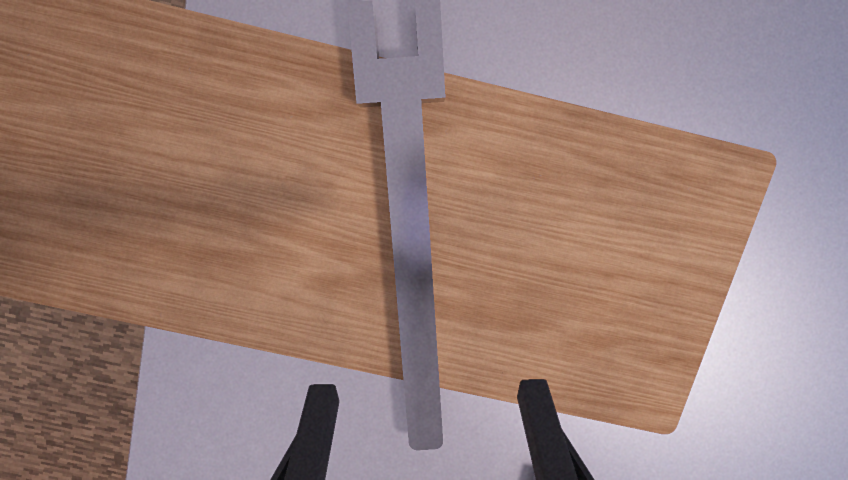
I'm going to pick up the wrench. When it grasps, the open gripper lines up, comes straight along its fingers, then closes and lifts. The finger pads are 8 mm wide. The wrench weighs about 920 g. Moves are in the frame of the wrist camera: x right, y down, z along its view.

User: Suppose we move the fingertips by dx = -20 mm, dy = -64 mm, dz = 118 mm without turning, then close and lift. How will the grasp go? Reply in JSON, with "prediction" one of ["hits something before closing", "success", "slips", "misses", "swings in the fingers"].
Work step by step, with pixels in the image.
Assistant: Open fingertips: (347, 224) and (443, 222)
Their height above the table: 7 mm
Way in: clear.
The fingers overlap it by 10 mm from their tips.
Width at the pads: 24 mm
Once gripped, the pads press on it head-on.
Weight: about 920 g
Center of mass: (410, 224)
The pads can hold that.
Answer: {"prediction": "success"}
